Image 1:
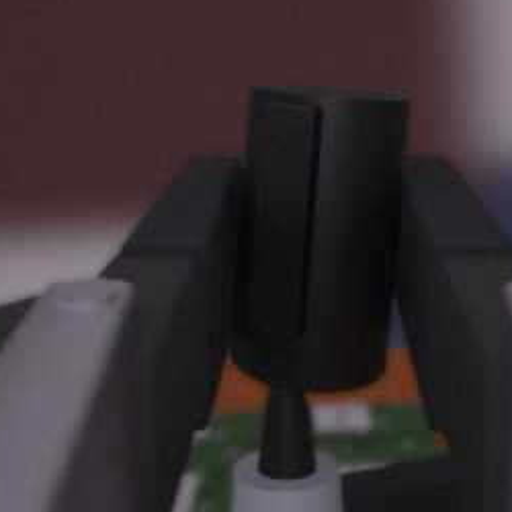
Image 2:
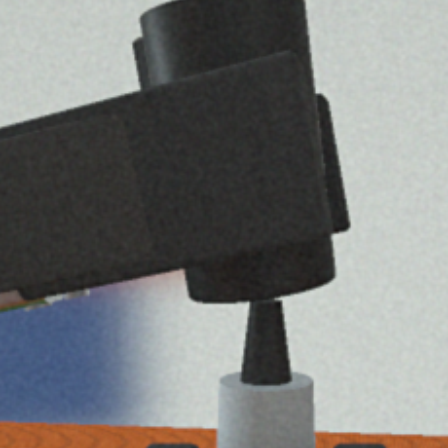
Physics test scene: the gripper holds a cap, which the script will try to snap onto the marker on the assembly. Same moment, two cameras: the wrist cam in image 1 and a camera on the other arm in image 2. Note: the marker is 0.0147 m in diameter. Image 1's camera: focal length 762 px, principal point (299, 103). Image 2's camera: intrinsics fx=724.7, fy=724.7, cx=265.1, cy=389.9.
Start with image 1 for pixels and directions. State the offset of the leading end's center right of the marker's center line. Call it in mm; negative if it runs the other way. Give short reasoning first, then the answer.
Leading end at (307, 358), marker at (286, 376)
Gap along the axis ≈ 2.1 mm
Pushed straight on, it lands at (307, 376)
Its miss has a component of 20.7 px right
Scale that way ≈ 8.01 px/mm
Offset = 20.7 / 8.01 = 2.6 mm
Answer: 2.6
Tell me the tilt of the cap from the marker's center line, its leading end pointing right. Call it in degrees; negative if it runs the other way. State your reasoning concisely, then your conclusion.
Leading end at (307, 358)
30 mm back along its center line: (327, 120)
If it were straight, that would be at (306, 118)
The difference has a component of 20.4 px right
At about 8.02 px/mm, that's 20.4 / 8.02 = 2.5 mm
Its tail end leans asin(2.5 / 30) = 5° that way, so its leading end points left
Answer: -5
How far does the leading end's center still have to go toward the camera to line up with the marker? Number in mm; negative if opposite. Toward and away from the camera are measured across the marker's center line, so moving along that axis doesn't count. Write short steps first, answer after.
Image 1: leading end at (307, 358), marker at (286, 376)
Image 2: leading end at (262, 286), marker at (266, 300)
Let g be the gap along the axis, d the offset away from image 1's camera, and s the offset to the right in image 1
s ≈ 2.6 mm
In image 1 it looks 2.0 mm out along the axis: 0.96 g + 0.28 d = 2.0
In image 2 it looks -0.4 mm across the axis (right is positive): 0.99 d - 0.15 s = -0.4
Solving: g = 2.1 mm, d = 0.0 mm
Answer: 0.0
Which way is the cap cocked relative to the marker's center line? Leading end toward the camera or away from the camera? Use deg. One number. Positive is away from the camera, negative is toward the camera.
7
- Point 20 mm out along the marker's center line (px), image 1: (286, 215)
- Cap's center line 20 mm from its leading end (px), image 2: (239, 128)
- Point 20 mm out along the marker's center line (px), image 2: (265, 146)
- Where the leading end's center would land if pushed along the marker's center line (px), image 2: (262, 303)
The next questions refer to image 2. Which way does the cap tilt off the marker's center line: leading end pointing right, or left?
Right
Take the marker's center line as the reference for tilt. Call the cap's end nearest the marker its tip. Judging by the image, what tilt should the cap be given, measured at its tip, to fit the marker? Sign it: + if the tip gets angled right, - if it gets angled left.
-8°
